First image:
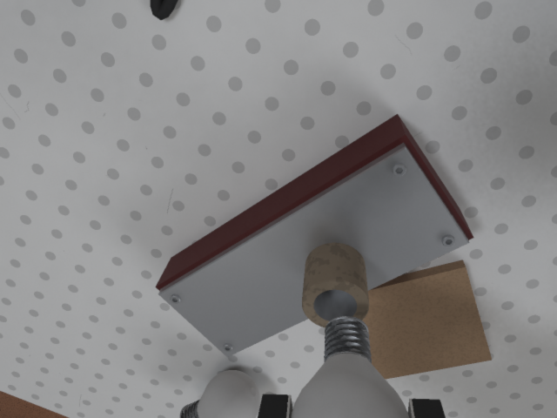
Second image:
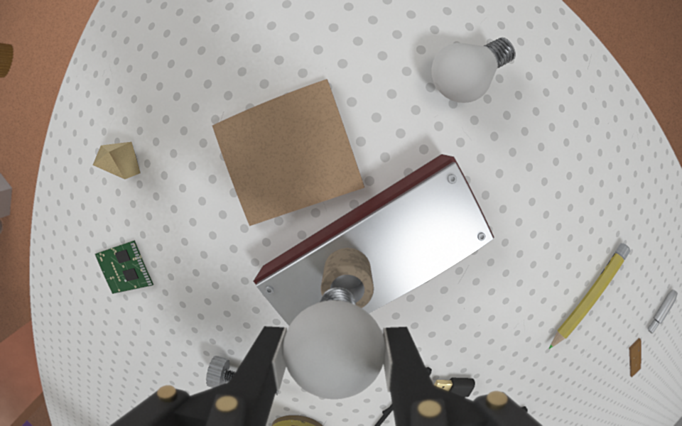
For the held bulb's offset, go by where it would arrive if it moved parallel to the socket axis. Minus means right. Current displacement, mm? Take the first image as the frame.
-4 mm

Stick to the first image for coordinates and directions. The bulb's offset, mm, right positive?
4 mm

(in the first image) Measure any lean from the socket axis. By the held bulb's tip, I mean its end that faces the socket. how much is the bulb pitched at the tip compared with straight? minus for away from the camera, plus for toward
+3.5°

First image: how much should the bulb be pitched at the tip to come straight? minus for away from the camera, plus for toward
-3.5°

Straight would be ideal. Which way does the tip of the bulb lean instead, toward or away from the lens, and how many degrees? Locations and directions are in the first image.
Toward the lens, 3.5°
